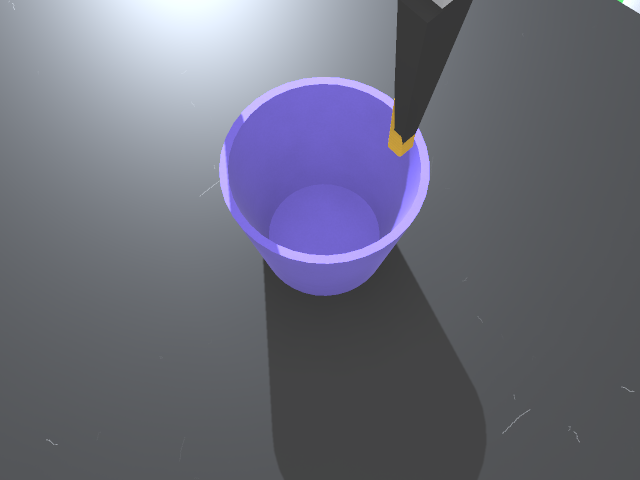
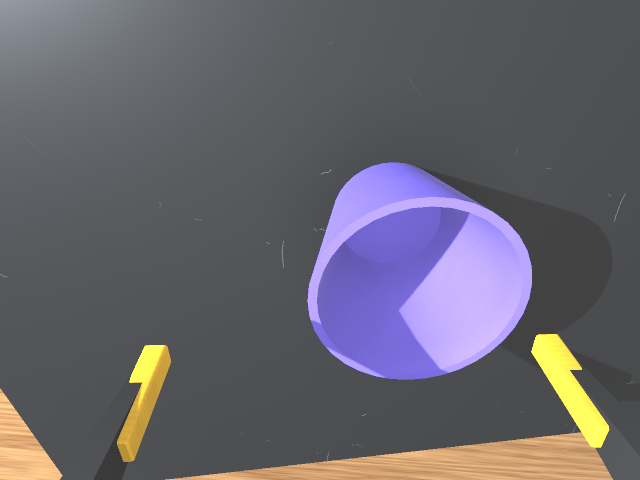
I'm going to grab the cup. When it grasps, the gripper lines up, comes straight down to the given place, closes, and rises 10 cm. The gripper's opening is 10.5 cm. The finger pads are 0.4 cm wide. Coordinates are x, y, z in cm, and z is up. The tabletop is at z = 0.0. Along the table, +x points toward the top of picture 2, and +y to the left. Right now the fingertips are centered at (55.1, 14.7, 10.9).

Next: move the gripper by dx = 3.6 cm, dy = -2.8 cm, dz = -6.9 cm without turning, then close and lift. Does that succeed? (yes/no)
no

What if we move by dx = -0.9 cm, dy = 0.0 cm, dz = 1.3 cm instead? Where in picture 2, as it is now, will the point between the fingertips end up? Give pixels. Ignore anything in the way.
(355, 408)

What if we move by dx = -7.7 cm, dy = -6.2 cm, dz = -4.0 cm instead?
(474, 412)

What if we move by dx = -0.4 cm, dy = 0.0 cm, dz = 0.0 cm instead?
(351, 357)

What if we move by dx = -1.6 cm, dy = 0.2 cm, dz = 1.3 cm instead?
(347, 424)

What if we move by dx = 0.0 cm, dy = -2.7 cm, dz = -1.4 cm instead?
(432, 315)
